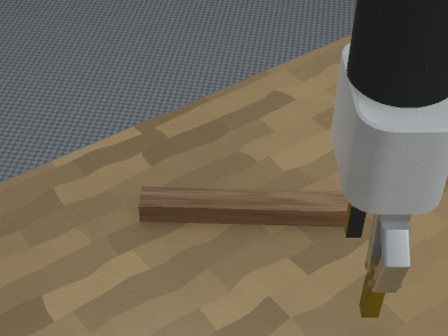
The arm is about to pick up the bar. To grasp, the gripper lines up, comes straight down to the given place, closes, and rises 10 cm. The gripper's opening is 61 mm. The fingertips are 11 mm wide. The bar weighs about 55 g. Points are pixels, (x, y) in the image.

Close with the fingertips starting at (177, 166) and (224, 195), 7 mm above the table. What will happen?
A finger hits the bar on the way in.
